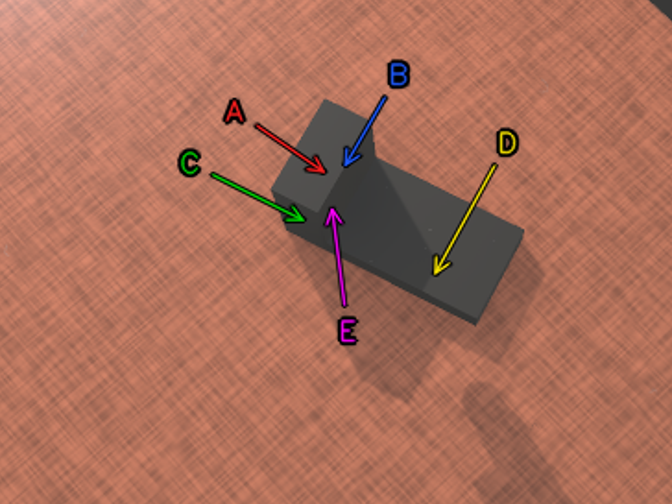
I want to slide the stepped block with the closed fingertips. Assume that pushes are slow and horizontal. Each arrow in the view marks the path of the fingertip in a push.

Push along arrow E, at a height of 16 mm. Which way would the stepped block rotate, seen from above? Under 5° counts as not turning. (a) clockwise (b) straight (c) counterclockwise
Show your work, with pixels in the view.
The push goes from [344, 305] to [332, 209].
In the view, it goes mostly up.
The center of mass is at [373, 207].
The push's line passes left of the center of mass.
Pushing up, left of the center of mass, turns it clockwise.
Answer: a
